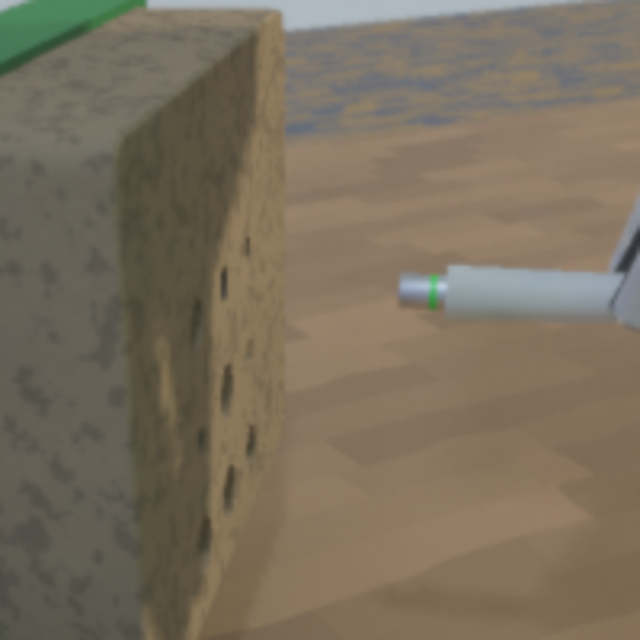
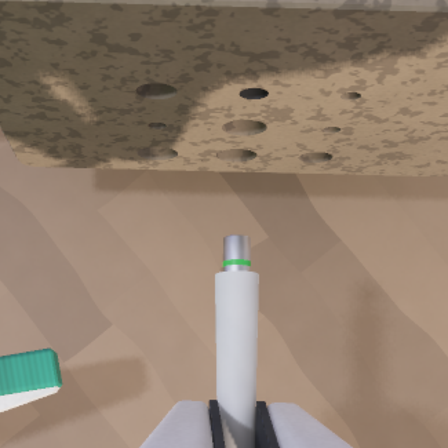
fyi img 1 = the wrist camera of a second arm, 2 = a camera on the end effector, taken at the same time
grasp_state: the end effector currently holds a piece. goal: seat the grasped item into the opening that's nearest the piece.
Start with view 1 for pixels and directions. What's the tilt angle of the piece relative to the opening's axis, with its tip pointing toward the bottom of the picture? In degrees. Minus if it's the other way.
+1

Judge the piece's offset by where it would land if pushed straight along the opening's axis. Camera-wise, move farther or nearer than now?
Farther
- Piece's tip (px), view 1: (400, 291)
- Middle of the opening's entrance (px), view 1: (224, 283)
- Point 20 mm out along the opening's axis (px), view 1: (384, 291)
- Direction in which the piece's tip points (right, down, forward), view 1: [-0.98, -0.06, 0.17]
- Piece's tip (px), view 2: (237, 238)
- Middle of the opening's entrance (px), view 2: (253, 93)
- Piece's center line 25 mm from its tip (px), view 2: (236, 406)
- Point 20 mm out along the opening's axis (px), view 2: (251, 226)
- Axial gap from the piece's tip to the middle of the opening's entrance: 2.21 cm
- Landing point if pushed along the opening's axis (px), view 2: (239, 91)
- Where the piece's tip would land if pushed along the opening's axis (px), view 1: (220, 282)

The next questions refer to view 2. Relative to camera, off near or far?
Near

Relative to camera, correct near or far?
Far

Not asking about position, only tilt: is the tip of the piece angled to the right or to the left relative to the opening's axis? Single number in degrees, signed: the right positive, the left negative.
-1
